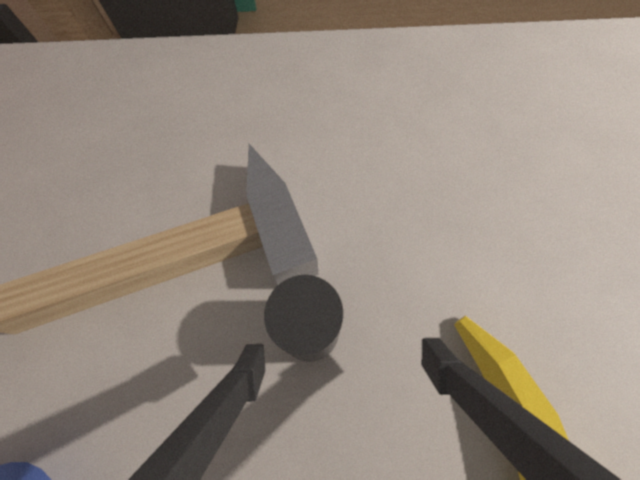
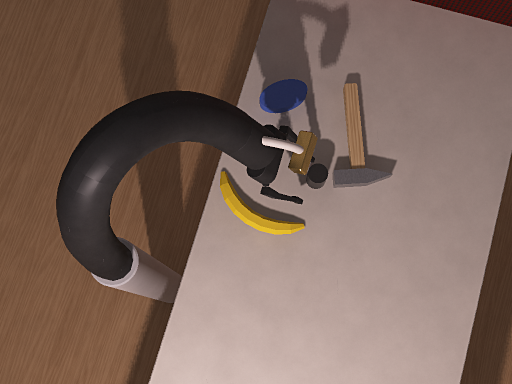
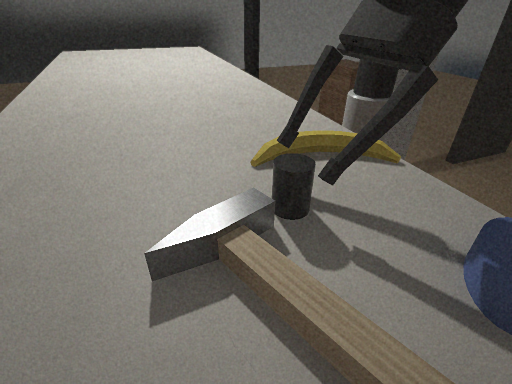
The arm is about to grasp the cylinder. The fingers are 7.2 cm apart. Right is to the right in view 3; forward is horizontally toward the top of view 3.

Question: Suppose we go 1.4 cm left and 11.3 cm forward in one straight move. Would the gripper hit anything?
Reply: Yes
